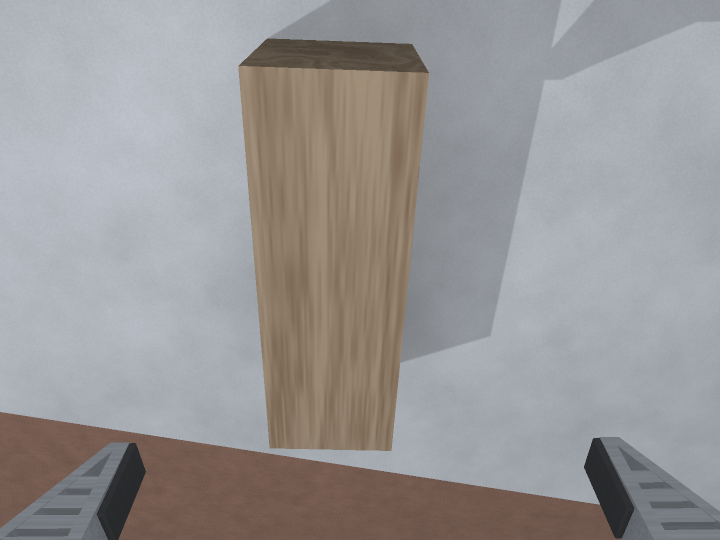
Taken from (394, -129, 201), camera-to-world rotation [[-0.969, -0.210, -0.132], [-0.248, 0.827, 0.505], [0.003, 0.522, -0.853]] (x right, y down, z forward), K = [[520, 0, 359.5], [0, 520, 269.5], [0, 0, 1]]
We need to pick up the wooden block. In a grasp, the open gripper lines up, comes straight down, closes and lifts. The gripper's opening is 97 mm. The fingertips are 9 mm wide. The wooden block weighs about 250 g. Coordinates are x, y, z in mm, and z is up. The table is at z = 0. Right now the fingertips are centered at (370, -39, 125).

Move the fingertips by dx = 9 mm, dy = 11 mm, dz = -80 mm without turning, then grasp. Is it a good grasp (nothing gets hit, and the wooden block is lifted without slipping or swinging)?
Yes.

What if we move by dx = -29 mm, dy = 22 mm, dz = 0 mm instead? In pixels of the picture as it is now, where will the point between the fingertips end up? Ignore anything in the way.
(456, 532)

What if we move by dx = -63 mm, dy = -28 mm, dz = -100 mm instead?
(545, 210)

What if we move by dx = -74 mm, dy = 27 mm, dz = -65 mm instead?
(538, 390)

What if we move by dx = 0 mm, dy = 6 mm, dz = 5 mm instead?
(358, 492)

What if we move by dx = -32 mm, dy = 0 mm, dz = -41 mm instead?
(469, 357)

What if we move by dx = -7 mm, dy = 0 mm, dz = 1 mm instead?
(395, 462)

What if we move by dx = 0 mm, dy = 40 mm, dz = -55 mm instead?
(333, 398)
